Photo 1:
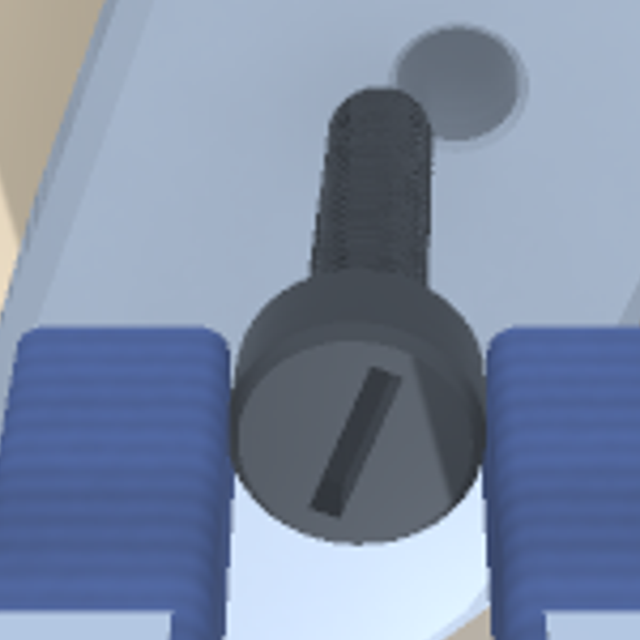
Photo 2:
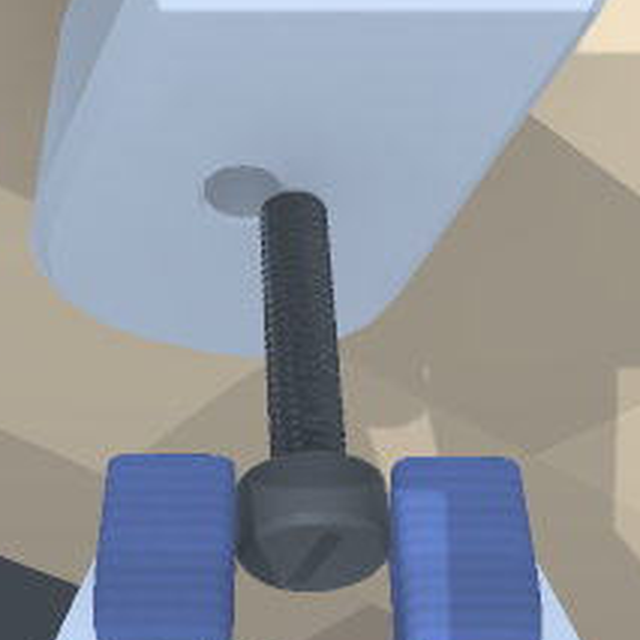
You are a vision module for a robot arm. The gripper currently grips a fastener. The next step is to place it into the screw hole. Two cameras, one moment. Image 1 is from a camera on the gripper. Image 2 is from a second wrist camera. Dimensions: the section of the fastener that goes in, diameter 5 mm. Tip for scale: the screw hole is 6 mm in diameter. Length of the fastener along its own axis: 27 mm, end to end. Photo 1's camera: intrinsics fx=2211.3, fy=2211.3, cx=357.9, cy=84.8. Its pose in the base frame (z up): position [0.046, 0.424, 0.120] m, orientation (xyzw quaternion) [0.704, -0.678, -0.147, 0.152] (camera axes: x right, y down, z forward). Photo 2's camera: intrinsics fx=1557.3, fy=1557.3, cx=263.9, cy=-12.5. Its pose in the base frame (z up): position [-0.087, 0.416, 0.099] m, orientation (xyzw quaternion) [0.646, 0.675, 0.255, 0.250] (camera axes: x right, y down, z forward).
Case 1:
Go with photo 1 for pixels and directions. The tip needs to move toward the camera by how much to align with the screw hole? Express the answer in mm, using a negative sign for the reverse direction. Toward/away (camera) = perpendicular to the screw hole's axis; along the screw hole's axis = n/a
0.9
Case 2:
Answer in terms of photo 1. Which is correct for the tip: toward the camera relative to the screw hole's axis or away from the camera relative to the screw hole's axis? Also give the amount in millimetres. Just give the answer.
0.9 mm away
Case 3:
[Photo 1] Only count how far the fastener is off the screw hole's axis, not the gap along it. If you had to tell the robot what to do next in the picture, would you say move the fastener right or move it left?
I'd say move it right.
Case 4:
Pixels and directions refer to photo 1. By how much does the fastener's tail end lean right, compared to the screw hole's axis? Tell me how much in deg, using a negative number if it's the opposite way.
-2
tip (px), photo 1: (380, 132)
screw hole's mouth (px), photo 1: (457, 89)
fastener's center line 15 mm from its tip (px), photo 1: (368, 284)
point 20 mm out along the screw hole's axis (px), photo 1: (478, 297)
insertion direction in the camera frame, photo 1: [0.00, -0.41, 0.91]
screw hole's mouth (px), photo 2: (243, 196)
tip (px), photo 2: (293, 210)
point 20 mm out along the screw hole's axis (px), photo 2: (237, 431)
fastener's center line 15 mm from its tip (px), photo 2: (304, 387)
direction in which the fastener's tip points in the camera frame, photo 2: [-0.03, -0.68, 0.73]
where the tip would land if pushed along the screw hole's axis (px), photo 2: (293, 186)
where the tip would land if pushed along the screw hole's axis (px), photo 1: (380, 111)
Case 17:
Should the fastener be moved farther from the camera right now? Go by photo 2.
Yes
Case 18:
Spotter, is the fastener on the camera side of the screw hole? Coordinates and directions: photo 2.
Yes
